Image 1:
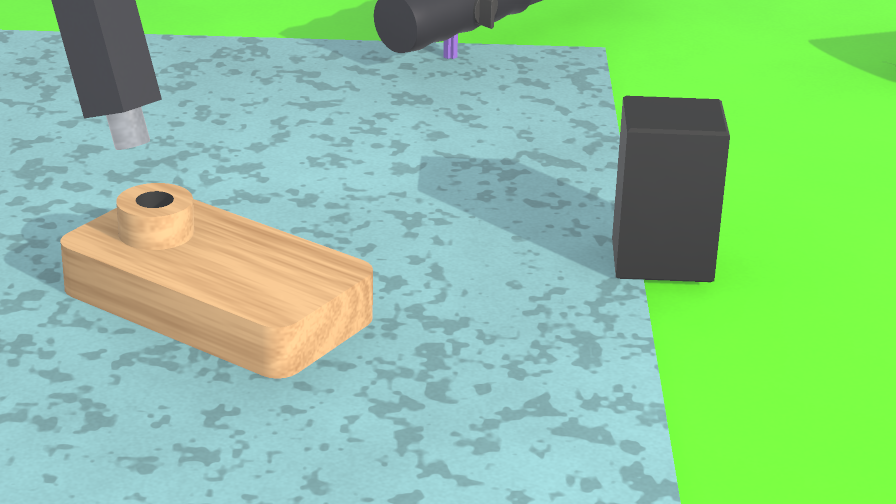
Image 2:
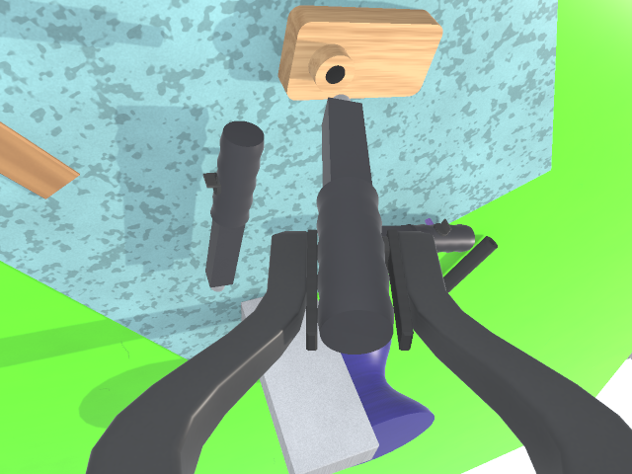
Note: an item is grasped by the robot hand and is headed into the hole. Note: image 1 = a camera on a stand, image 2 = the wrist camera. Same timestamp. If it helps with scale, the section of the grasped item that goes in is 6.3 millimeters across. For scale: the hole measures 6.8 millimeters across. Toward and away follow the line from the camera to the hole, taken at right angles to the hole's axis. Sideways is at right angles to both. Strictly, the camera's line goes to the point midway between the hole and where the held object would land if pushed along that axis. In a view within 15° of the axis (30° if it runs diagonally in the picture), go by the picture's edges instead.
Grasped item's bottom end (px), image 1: (133, 145)
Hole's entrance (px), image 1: (154, 199)
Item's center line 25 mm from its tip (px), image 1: (95, 6)
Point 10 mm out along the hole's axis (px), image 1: (151, 149)
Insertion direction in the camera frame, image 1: [-0.03, 0.88, 0.47]
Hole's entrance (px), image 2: (335, 74)
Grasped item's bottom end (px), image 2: (340, 103)
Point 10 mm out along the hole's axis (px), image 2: (347, 93)
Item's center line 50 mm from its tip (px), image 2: (347, 206)
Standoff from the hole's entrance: 11.2 mm
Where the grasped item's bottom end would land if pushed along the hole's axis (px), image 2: (328, 82)
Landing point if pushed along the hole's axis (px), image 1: (136, 202)

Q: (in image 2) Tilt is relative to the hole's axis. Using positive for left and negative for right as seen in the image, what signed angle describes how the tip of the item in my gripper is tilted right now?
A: -13.0°

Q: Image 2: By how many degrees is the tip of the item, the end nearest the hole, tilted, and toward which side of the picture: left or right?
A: 13.0° to the right

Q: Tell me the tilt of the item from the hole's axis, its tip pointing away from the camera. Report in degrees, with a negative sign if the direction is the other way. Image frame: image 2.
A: 17.7

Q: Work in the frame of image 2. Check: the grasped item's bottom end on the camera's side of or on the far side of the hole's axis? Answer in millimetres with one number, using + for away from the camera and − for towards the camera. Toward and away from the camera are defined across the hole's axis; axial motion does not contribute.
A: 0.8

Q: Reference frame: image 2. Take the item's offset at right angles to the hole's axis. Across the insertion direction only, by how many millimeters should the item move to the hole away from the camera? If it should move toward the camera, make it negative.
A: -0.8 mm
